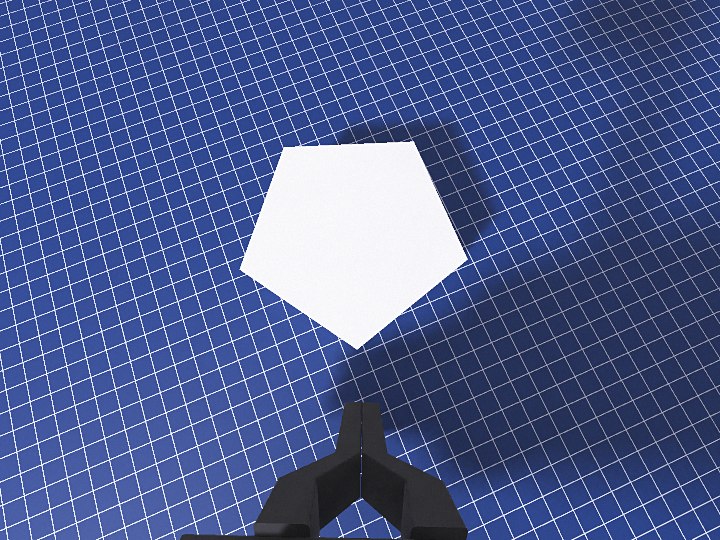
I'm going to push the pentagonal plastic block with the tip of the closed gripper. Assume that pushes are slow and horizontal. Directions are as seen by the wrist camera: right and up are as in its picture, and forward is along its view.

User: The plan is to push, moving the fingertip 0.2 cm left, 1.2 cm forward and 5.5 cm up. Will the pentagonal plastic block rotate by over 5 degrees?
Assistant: No

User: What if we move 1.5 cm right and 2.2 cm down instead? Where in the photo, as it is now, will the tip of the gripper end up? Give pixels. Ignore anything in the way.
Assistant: (399, 482)
